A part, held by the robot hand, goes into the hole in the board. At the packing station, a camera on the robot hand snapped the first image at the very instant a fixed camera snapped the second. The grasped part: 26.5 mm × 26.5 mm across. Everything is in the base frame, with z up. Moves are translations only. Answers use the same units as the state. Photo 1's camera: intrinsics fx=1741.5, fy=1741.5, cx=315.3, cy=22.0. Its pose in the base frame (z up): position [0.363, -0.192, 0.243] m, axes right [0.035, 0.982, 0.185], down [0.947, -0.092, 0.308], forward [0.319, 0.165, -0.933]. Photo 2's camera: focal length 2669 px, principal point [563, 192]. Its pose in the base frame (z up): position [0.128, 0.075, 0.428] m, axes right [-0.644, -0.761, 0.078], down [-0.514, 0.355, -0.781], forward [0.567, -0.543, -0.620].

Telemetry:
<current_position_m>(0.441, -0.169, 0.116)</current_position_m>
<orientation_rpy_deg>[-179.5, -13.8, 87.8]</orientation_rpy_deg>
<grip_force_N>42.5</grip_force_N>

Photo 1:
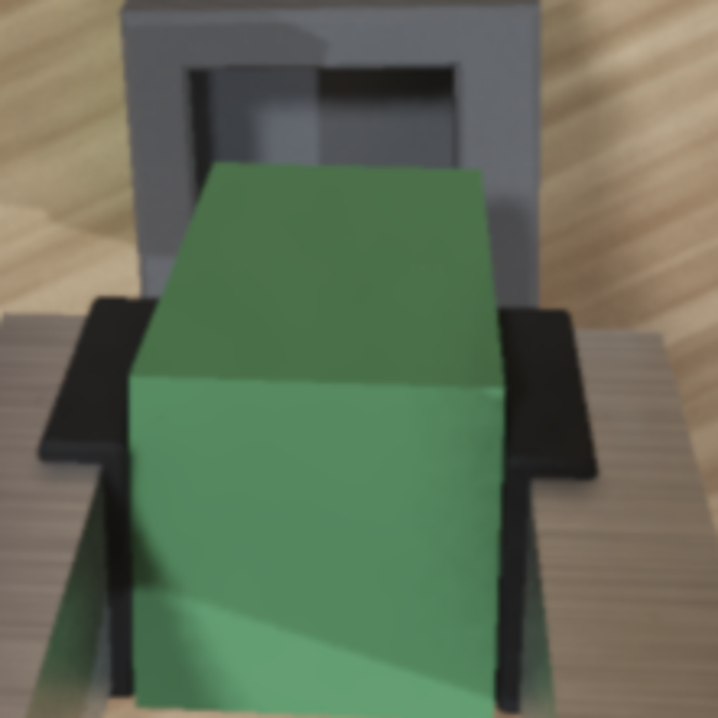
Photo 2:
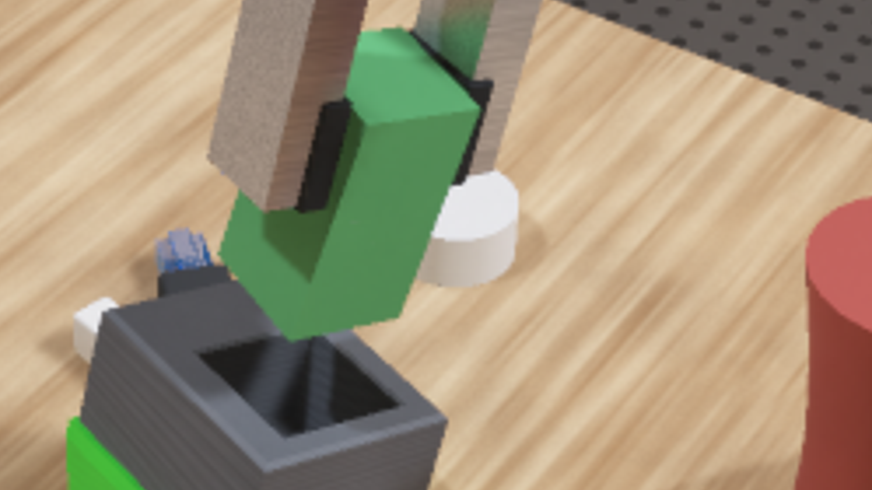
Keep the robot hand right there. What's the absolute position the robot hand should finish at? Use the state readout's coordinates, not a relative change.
(0.441, -0.169, 0.116)

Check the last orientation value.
[-179.5, -13.8, 87.8]
